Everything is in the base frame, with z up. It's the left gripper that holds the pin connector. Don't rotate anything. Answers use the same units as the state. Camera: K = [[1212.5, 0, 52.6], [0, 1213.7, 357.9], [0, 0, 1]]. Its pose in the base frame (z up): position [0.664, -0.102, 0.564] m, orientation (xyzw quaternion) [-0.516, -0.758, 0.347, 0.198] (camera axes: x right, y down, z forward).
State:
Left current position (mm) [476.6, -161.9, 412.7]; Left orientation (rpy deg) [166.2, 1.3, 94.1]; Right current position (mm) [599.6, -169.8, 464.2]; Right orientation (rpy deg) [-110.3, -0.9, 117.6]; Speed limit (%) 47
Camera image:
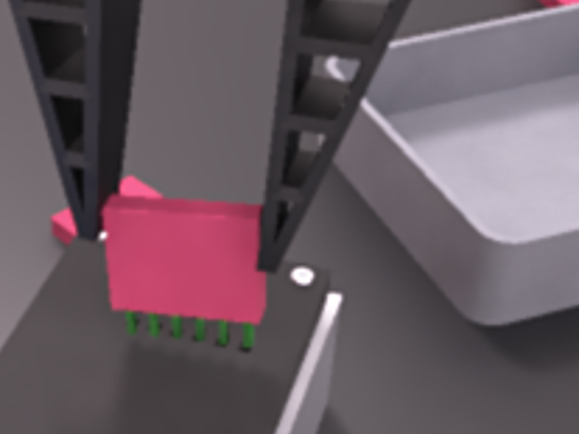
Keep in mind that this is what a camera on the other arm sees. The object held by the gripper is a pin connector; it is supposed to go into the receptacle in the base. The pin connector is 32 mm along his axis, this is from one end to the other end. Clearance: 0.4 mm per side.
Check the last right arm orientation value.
[-110.3, -0.9, 117.6]

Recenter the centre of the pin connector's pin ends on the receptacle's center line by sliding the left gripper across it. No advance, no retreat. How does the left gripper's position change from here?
[-4.3, -1.6, 0.0]

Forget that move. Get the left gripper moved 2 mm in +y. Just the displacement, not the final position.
[0.0, 2.0, 0.0]
